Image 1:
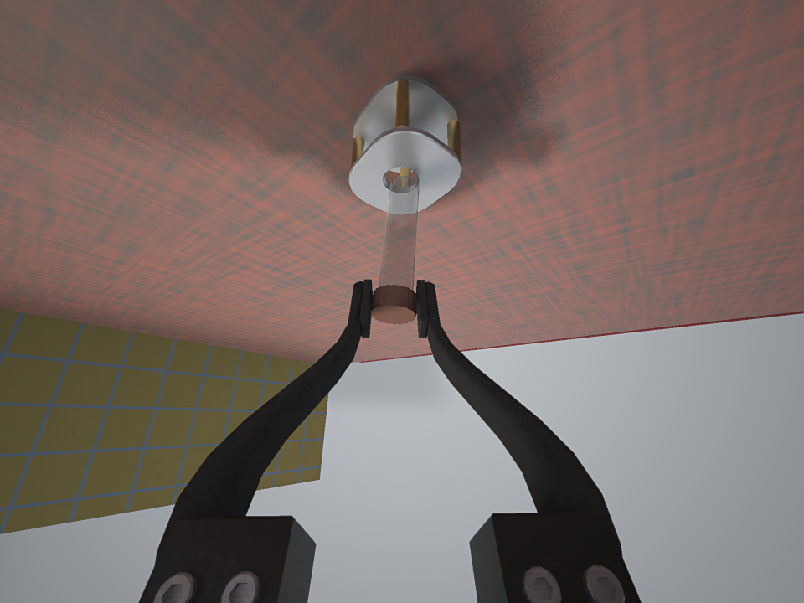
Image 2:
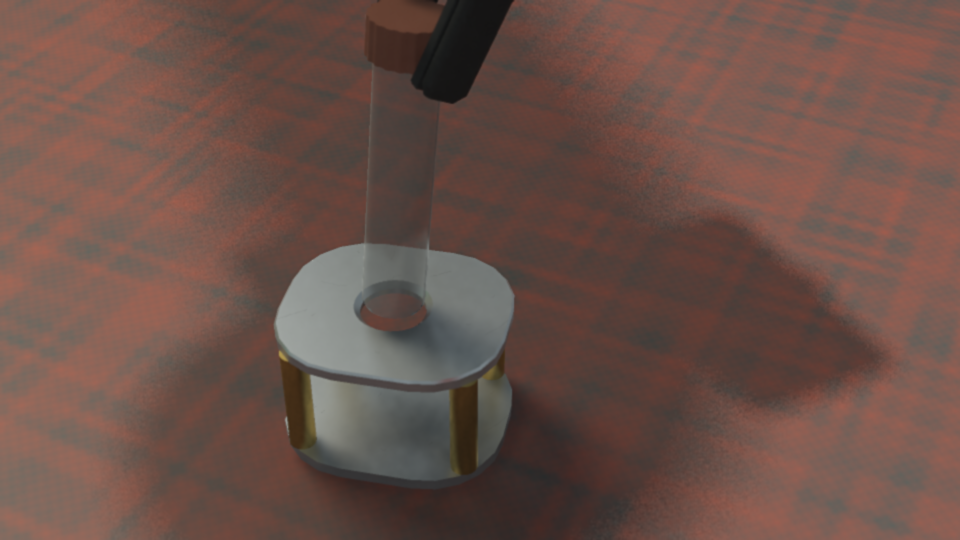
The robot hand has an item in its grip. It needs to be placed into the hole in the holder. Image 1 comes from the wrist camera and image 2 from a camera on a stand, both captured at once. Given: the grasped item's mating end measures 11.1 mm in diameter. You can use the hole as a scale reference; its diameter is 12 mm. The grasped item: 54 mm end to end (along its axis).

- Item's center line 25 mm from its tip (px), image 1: [400, 238]
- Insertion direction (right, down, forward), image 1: [0.02, -0.94, 0.35]
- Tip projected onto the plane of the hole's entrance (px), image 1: [404, 181]
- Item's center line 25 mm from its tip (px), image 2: [400, 179]
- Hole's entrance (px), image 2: [393, 305]
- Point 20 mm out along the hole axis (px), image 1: [399, 225]
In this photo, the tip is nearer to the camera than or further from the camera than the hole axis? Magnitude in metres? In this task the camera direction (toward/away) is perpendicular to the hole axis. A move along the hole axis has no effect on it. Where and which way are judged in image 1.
Further, 0.0006 m
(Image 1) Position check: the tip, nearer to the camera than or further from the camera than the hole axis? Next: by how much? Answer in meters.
Further, 0.0006 m
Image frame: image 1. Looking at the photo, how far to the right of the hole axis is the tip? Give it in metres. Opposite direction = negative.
0.0016
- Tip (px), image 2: [393, 302]
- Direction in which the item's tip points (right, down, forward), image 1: [0.07, -0.89, 0.45]
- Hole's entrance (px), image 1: [400, 180]
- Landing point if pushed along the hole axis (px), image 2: [393, 311]
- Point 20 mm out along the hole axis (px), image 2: [388, 214]
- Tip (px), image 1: [404, 186]
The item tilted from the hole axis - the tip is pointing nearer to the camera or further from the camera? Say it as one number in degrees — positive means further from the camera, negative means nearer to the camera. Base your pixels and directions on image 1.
6.6
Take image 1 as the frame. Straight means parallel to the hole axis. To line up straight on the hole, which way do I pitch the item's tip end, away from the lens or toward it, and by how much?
Toward the lens, 6.6°
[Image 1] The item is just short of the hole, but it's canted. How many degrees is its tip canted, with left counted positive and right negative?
-2.7°
